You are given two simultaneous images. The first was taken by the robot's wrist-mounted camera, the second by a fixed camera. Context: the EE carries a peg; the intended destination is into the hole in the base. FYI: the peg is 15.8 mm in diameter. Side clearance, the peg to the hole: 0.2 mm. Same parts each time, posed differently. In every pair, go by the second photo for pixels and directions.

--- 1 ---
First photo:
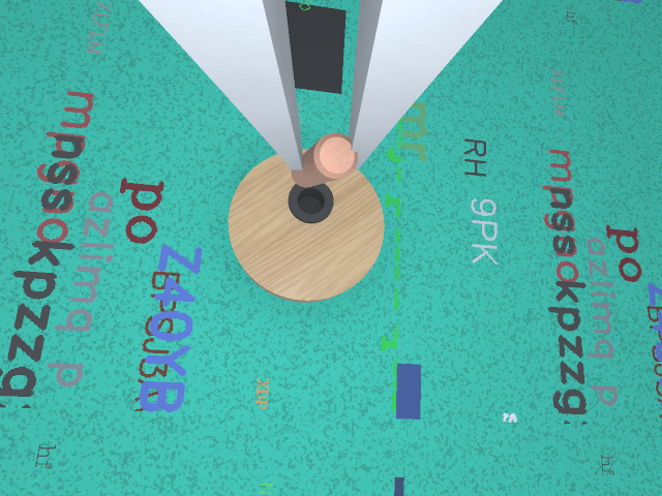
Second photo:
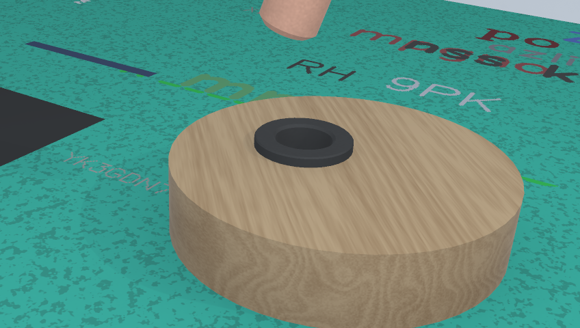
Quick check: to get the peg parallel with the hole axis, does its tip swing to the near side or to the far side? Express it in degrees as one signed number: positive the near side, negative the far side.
3

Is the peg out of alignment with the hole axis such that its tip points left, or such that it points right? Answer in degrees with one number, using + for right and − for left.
-18

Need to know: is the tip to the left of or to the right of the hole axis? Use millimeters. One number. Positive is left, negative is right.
7

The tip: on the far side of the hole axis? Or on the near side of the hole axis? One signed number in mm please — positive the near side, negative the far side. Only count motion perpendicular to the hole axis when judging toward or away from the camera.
3

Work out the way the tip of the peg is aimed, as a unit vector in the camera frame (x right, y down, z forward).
[-0.36, 0.81, 0.46]

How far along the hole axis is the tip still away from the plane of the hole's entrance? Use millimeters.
31 mm

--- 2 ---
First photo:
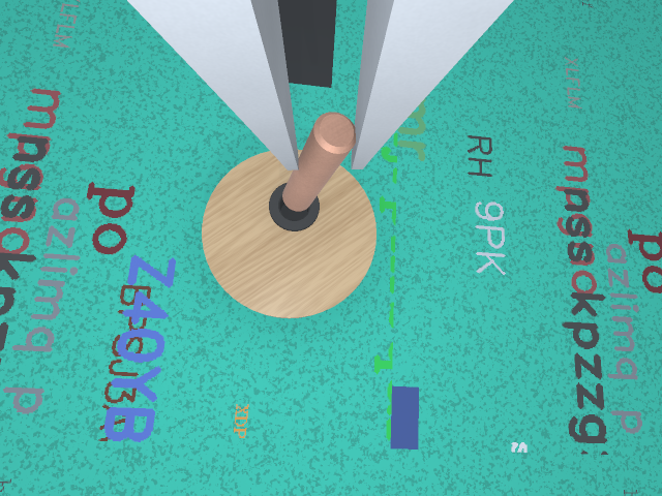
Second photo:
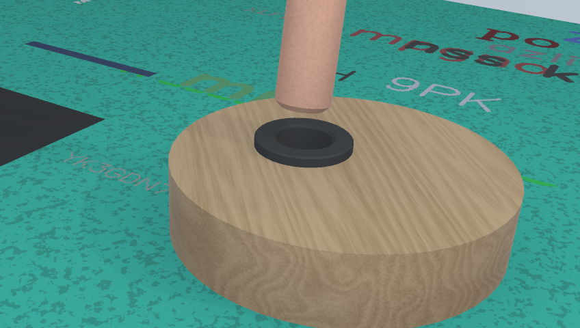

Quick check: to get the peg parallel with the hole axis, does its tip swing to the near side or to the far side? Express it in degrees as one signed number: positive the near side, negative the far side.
-9

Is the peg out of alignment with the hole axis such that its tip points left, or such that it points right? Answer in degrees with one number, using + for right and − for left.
-3

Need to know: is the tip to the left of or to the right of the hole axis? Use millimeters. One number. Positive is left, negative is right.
1

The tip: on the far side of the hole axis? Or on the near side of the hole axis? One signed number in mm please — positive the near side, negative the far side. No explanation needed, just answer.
-2

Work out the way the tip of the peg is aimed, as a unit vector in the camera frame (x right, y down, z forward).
[-0.13, 0.95, 0.30]

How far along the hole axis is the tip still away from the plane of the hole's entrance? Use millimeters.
8 mm

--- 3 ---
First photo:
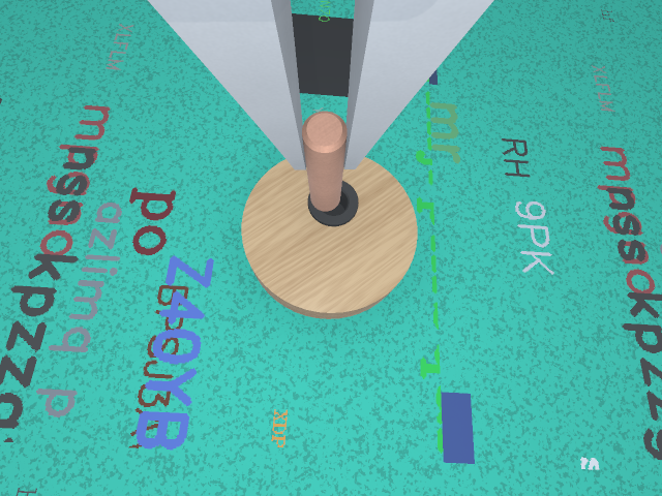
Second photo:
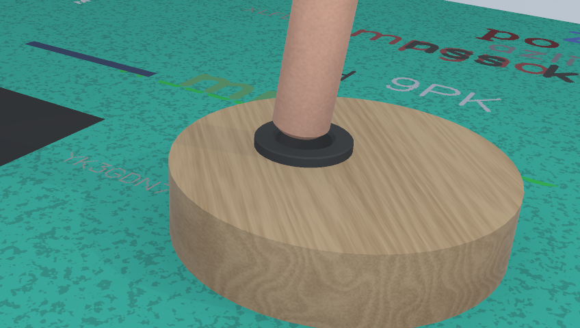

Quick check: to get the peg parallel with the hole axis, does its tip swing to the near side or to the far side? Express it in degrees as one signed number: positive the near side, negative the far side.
6

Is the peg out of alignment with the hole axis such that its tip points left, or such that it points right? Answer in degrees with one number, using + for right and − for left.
-6

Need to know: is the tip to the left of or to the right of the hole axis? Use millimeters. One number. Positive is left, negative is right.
1

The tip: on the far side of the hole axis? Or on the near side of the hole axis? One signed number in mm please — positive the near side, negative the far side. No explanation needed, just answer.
4

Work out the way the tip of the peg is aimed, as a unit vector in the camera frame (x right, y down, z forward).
[-0.16, 0.84, 0.52]

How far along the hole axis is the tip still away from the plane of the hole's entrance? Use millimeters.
4 mm

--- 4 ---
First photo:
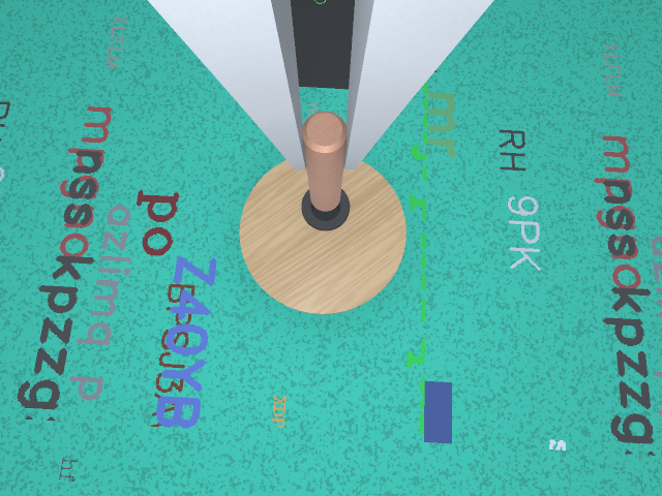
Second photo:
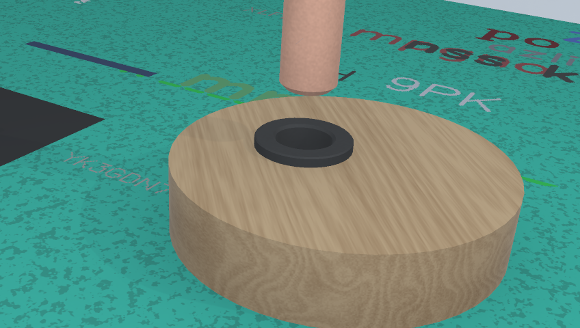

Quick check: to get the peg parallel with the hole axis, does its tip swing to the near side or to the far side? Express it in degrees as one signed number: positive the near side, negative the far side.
0

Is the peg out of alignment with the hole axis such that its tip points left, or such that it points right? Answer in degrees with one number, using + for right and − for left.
0

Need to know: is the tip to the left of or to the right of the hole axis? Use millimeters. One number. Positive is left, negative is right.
0

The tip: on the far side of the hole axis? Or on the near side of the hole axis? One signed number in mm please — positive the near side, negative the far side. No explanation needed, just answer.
0

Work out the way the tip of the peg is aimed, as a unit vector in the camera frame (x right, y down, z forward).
[-0.06, 0.90, 0.44]

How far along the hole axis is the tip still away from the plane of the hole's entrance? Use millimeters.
14 mm
